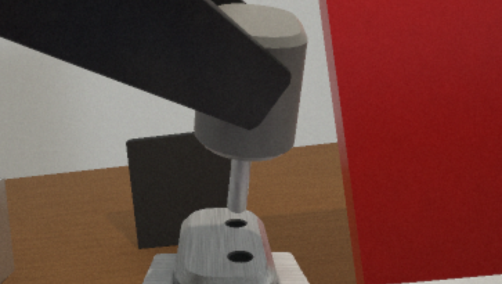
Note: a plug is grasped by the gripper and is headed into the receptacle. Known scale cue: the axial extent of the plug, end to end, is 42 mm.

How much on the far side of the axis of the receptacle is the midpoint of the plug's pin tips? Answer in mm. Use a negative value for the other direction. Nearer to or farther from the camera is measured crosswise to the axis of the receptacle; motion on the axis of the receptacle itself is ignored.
0.6
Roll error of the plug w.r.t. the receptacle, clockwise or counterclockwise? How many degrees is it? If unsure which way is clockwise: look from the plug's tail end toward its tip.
4 degrees clockwise
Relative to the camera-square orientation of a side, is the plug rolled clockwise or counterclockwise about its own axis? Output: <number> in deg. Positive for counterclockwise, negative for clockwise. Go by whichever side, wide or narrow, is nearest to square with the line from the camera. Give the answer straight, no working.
1
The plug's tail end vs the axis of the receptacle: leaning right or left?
Right
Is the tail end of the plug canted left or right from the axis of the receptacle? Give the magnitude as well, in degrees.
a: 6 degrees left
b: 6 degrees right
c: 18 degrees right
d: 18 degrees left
b
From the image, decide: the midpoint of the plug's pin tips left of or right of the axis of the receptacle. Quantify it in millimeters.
0.0 mm
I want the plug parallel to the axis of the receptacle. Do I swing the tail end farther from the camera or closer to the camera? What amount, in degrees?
13 degrees farther
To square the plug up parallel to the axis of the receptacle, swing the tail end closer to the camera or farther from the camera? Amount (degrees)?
13 degrees farther
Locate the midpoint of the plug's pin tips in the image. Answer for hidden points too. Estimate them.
[237, 186]
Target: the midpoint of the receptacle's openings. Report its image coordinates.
[237, 238]
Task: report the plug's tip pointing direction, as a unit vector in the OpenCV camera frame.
[-0.09, 0.97, 0.22]
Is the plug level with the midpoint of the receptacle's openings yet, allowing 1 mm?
No
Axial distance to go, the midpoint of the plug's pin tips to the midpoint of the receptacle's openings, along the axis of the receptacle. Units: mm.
12.5 mm
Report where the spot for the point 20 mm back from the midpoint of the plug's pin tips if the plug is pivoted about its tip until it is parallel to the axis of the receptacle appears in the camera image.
[237, 104]
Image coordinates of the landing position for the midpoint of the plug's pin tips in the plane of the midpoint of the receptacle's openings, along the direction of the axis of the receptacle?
[238, 237]
